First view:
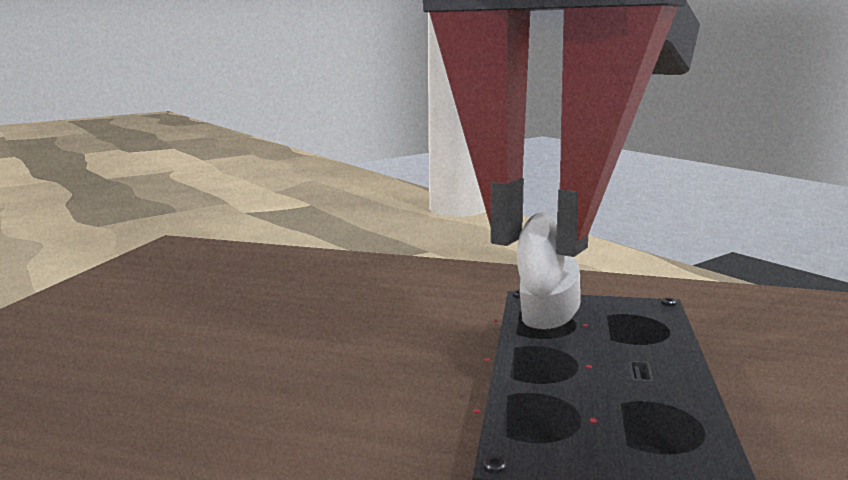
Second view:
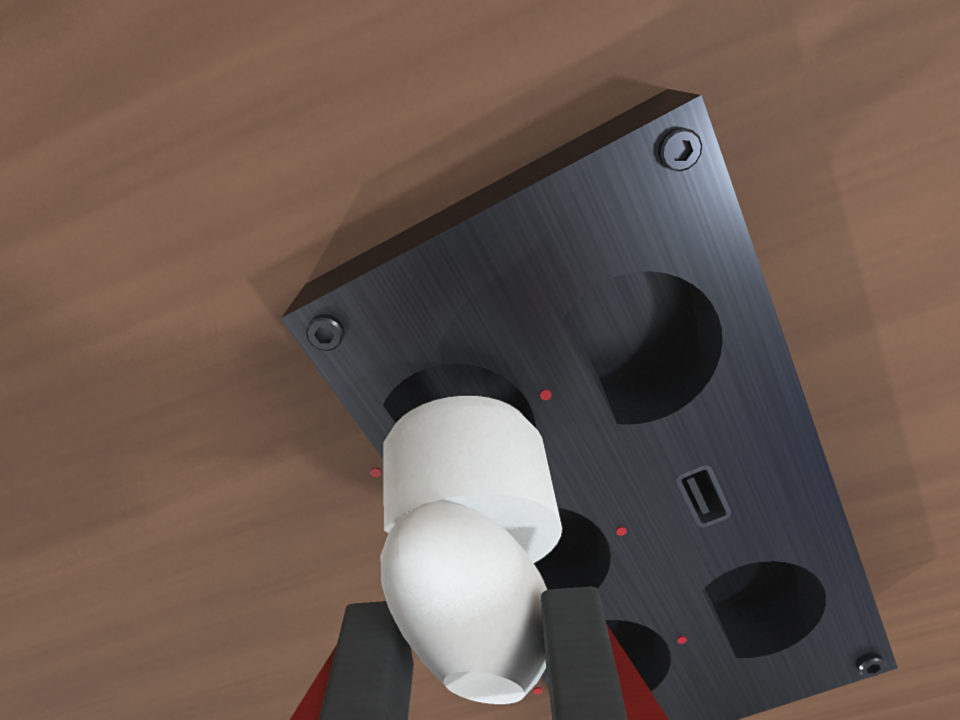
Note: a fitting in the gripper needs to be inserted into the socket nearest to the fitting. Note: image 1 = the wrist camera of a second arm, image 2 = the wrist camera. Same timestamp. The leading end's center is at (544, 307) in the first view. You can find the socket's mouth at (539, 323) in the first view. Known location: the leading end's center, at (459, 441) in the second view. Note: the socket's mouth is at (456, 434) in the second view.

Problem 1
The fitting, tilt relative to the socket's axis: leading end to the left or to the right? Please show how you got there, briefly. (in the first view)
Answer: Leading end at (544, 307)
30 mm back along its center line: (540, 248)
If it were straight, that would be at (547, 235)
The difference has a component of 6.4 px to the left
At about 2.65 px/mm, that's 6.4 / 2.65 = 2.4 mm
Its tail end leans asin(2.4 / 30) = 5° that way, so its leading end points to the right
Answer: right

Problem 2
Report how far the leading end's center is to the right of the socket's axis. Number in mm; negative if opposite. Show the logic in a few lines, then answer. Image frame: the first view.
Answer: Leading end at (544, 307), socket at (539, 323)
Gap along the axis ≈ 6.3 mm
Pushed straight in, it lands at (544, 321)
Its miss has a component of 4.8 px to the right
Scale that way ≈ 2.52 px/mm
Offset = 4.8 / 2.52 = 1.9 mm
Answer: 1.9

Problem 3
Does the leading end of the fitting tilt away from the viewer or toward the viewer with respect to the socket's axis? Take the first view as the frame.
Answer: away

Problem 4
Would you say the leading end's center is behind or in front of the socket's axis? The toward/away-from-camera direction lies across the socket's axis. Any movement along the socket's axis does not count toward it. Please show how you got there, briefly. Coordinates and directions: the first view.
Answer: The first view: leading end at (544, 307), socket at (539, 323)
The second view: leading end at (459, 441), socket at (456, 434)
Let g be the gap along the axis, d the offset away from the first view's camera, and s the offset to the right in the first view
s ≈ 1.9 mm
In the first view it looks 6.7 mm out along the axis: 0.92 g + 0.4 d = 6.7
In the second view it looks 1.1 mm out along the axis: 0.55 g - 0.71 d - 0.44 s = 1.1
Solving: g = 6.3 mm, d = 2.2 mm
Answer: behind

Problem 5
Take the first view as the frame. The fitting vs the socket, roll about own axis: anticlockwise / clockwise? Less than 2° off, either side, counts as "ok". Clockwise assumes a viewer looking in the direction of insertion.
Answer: ok
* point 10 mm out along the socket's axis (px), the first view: (540, 300)
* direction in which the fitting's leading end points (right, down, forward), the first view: [0.15, 0.79, 0.60]
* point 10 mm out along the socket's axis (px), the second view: (455, 467)
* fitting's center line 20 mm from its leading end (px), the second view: (471, 549)
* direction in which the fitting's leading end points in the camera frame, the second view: [-0.11, -0.73, 0.68]
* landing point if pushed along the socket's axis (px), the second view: (460, 421)

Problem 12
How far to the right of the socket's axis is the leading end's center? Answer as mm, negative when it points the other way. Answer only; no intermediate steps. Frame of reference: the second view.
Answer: 0.5
